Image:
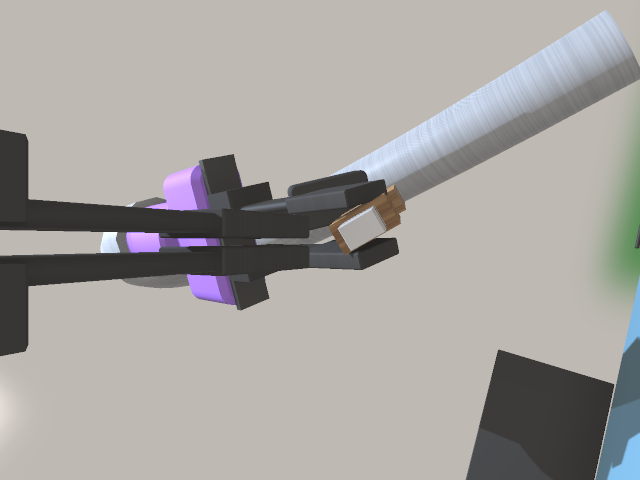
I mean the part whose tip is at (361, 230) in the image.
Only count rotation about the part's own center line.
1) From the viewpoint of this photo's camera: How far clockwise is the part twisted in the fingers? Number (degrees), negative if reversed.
-19
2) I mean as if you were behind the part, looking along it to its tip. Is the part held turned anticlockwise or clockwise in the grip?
clockwise
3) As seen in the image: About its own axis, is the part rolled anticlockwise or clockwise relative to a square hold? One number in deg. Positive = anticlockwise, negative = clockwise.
19
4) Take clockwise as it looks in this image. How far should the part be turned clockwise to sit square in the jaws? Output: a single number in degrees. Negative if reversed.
19
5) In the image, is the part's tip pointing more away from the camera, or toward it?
toward
